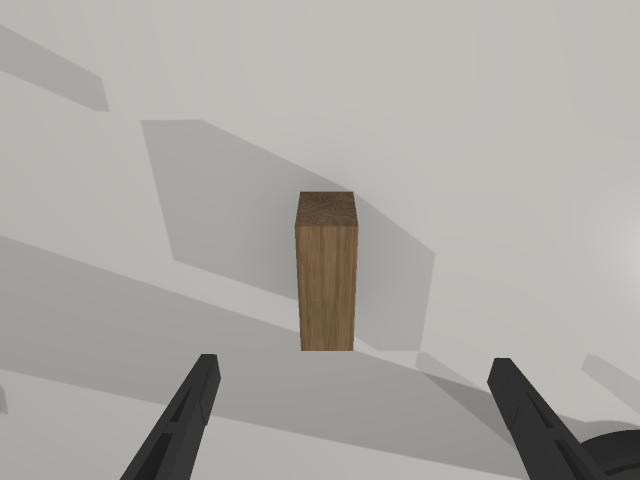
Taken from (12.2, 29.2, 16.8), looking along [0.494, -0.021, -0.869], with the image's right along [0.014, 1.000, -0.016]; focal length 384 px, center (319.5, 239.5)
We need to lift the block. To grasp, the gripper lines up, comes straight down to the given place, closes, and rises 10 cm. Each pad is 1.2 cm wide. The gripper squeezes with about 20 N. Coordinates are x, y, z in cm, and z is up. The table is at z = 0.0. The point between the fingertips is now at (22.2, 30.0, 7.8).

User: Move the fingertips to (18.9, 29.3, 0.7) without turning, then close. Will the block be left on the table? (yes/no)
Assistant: no
